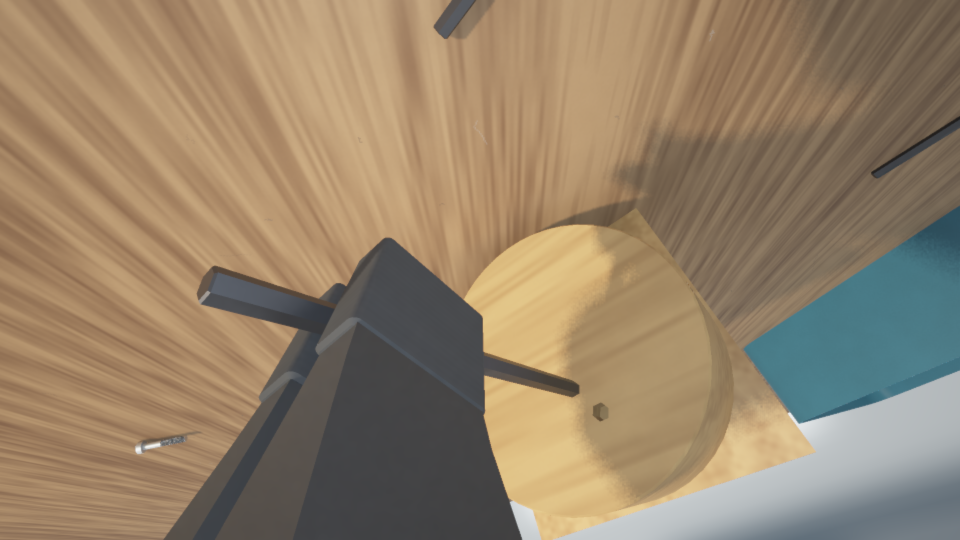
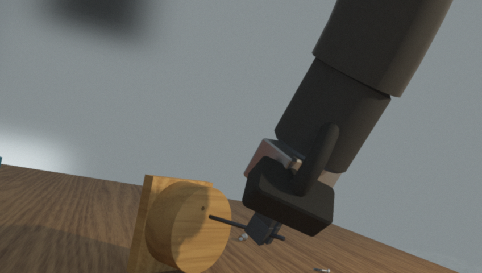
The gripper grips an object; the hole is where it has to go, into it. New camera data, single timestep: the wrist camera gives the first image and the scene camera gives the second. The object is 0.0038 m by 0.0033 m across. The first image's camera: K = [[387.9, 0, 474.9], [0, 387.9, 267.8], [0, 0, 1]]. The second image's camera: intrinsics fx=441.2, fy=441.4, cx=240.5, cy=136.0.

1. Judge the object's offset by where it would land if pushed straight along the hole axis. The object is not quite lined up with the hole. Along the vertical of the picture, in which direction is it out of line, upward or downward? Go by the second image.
Downward
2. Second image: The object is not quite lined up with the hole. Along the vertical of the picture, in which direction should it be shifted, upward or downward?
Upward
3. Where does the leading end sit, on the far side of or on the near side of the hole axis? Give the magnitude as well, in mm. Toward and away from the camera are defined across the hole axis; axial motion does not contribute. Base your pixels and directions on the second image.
1.8 mm to the far side
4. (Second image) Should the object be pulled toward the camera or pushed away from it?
pulled
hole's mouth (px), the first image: (600, 411)
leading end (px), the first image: (573, 389)
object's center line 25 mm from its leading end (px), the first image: (515, 372)
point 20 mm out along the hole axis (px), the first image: (562, 403)
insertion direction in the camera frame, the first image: [0.61, 0.35, 0.71]
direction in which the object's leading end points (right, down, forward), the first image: [0.61, 0.35, 0.71]
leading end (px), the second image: (209, 216)
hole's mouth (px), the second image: (202, 208)
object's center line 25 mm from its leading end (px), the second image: (231, 223)
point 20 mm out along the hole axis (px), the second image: (219, 213)
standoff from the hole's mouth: 8.6 mm
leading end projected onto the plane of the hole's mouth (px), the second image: (202, 214)
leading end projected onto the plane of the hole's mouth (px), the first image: (588, 393)
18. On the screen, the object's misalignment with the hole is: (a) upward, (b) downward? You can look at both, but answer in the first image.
(a) upward
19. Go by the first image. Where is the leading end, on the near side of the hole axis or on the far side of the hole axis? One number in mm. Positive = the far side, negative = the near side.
3.8
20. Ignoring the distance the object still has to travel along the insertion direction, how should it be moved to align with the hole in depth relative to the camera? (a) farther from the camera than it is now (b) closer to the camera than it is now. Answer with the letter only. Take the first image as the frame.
b
